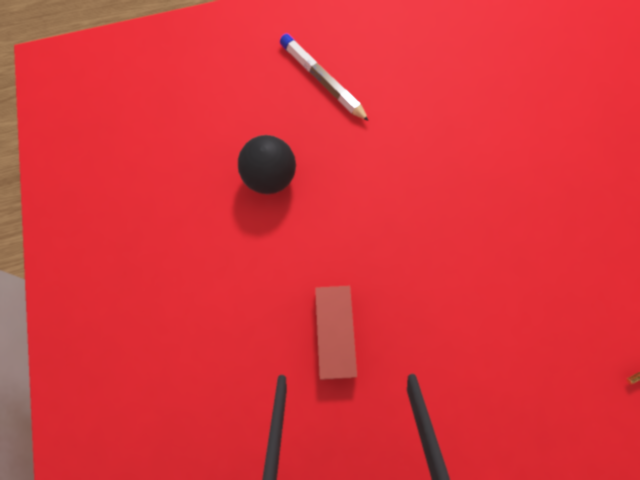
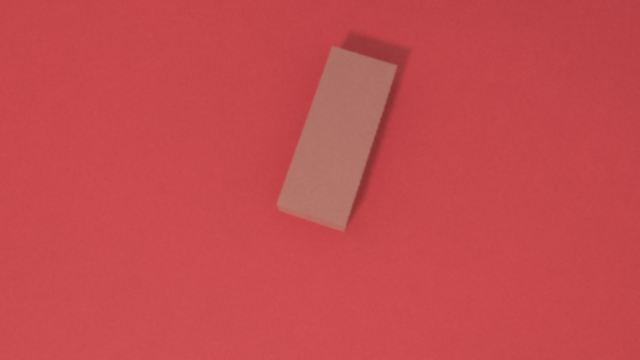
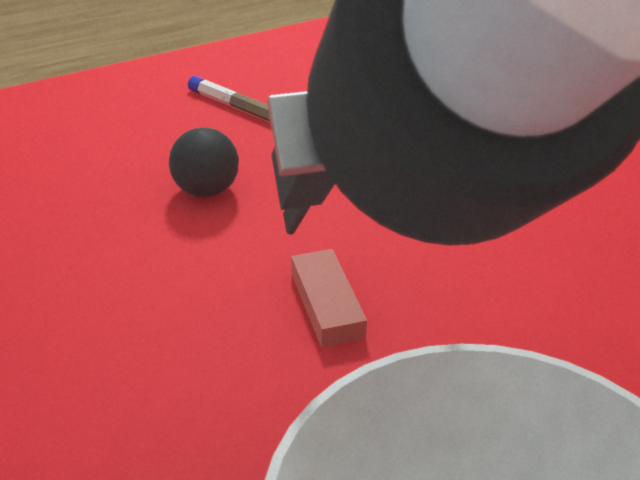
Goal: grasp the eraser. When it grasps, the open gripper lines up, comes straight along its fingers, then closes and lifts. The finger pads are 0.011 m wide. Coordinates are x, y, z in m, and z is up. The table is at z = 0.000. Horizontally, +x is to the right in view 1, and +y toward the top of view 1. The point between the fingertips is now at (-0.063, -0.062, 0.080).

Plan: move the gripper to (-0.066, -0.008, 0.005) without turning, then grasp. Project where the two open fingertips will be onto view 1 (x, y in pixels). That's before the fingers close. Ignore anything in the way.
(293, 298) and (374, 297)

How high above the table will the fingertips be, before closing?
0.005 m

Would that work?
Yes.

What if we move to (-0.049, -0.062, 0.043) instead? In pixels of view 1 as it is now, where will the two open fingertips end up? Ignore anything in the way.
(318, 384) and (418, 383)

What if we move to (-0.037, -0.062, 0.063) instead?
(343, 383) and (453, 383)

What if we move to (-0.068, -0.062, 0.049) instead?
(281, 384) and (385, 383)

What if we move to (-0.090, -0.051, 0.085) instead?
(224, 356) and (344, 355)

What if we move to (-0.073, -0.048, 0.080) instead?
(264, 349) and (380, 348)

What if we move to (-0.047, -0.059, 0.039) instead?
(322, 378) and (420, 378)

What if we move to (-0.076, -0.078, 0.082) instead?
(255, 422) and (378, 421)

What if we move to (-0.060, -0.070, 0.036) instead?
(298, 400) and (397, 399)
